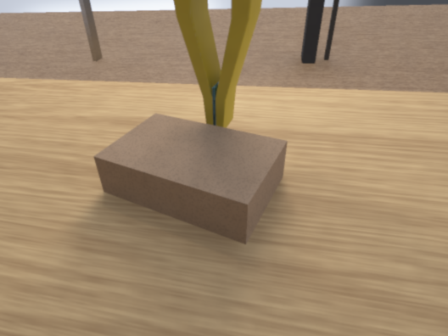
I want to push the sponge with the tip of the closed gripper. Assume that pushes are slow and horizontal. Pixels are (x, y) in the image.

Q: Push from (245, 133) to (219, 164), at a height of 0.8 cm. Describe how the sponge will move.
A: It slides, and turns clockwise by about 5° (seen from above).
